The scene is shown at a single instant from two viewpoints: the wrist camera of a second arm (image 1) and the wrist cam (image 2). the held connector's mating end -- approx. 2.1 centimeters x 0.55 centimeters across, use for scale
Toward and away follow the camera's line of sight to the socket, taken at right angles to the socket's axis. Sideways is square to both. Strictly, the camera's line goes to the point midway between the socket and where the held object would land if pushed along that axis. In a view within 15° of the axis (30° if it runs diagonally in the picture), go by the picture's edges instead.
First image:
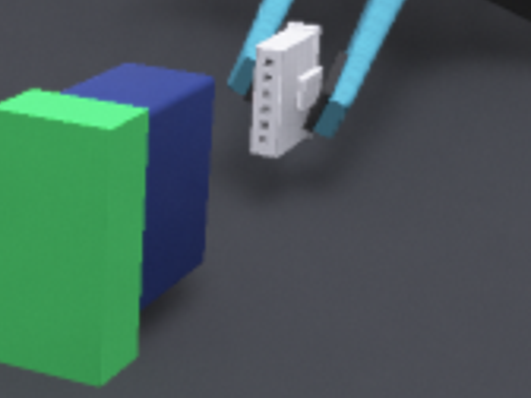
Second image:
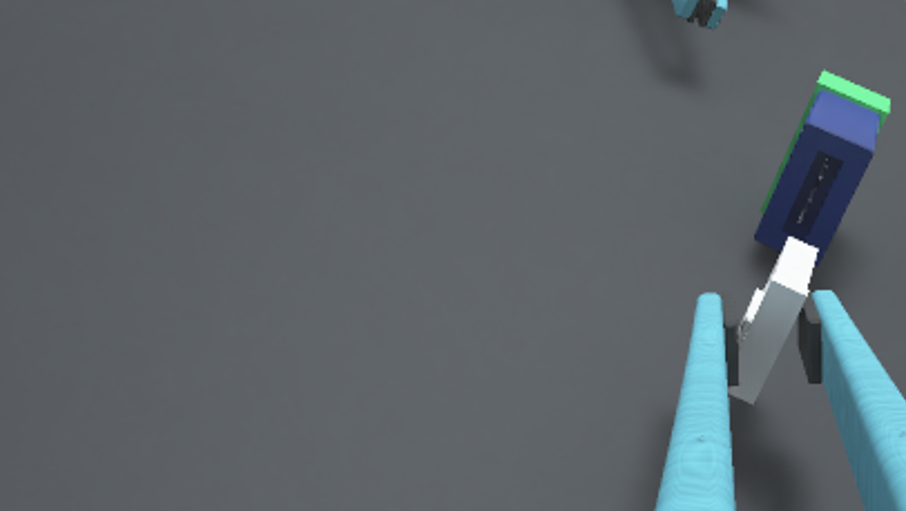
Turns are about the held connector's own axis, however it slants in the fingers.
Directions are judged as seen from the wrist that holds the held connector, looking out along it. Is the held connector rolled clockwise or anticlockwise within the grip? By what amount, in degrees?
23 deg clockwise
